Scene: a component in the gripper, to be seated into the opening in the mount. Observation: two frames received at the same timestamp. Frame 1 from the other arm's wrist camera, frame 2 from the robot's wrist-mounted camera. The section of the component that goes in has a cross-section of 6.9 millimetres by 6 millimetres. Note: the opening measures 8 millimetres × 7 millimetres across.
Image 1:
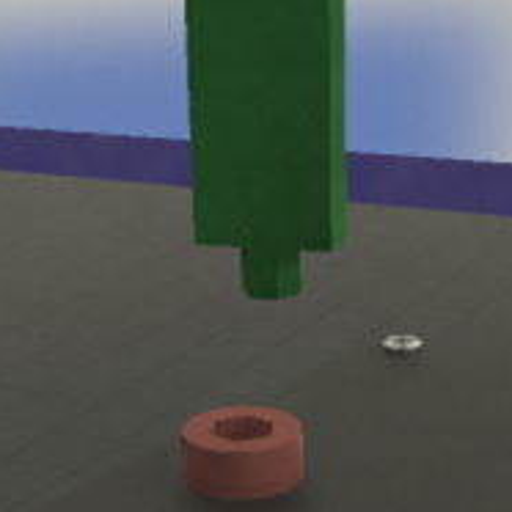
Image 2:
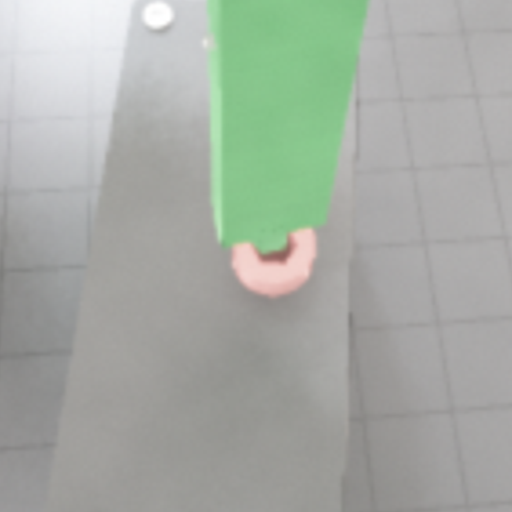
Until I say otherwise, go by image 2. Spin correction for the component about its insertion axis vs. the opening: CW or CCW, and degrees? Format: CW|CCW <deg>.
CW 19
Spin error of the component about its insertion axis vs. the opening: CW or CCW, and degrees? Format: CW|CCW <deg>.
CCW 19
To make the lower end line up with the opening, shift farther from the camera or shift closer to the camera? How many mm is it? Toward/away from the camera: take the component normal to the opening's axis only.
farther, 4.7 mm
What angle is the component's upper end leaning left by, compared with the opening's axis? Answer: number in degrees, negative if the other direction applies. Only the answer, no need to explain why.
0
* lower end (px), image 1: [271, 292]
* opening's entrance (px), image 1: [241, 428]
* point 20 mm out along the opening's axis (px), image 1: [236, 257]
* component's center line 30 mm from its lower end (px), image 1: [265, 14]
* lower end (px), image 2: [268, 233]
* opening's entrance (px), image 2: [274, 243]
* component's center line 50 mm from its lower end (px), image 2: [282, 62]
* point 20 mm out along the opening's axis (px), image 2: [278, 193]
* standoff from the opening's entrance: 15.0 mm
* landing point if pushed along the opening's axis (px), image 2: [265, 269]
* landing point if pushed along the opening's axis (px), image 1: [274, 417]
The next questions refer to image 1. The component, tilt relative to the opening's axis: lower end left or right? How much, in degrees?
0°
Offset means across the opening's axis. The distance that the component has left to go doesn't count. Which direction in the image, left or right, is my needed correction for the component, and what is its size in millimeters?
Left, 3.7 mm
